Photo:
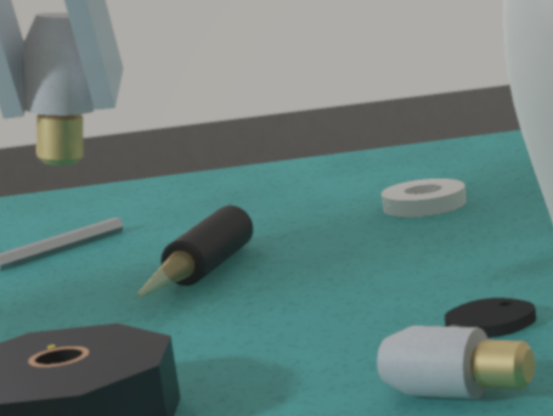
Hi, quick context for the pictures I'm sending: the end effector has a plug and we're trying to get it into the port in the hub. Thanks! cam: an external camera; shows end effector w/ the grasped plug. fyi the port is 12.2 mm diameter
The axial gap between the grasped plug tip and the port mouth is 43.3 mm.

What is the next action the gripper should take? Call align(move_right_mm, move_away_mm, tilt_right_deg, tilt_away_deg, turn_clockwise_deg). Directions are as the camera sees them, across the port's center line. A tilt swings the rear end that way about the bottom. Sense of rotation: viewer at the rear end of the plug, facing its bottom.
align(-8.7, -31.2, -9, 0, 0)
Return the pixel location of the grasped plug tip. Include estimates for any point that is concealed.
(60, 162)
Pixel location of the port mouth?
(58, 356)
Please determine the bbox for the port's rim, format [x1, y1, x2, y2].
[34, 348, 83, 364]
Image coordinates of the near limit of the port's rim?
(59, 363)
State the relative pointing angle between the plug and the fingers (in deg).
27°
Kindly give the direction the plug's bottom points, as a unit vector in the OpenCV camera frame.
[-0.05, 0.97, 0.23]
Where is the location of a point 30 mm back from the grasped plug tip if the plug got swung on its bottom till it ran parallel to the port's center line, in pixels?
(41, 50)
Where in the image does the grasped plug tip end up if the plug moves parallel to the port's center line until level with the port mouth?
(86, 317)
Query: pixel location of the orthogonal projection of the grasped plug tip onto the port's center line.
(29, 191)
